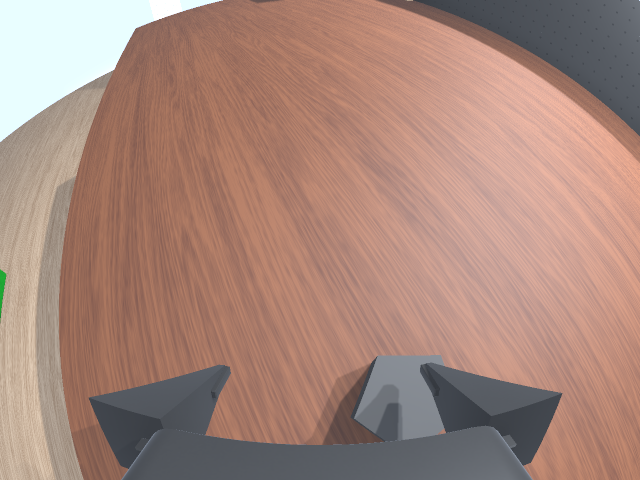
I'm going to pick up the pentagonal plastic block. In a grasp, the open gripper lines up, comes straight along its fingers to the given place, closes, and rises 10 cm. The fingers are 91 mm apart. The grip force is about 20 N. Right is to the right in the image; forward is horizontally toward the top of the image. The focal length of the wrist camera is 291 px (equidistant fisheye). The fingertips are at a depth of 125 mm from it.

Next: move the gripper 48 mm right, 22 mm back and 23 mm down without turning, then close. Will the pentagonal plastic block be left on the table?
No

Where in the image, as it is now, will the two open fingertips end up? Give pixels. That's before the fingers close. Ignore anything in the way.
(330, 418) and (487, 399)

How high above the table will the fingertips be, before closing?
16 mm

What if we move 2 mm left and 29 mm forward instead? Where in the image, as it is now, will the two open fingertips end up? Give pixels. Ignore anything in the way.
(232, 314) and (409, 312)

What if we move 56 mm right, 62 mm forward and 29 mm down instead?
(341, 281) and (470, 276)

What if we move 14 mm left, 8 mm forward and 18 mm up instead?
(192, 342) and (400, 345)
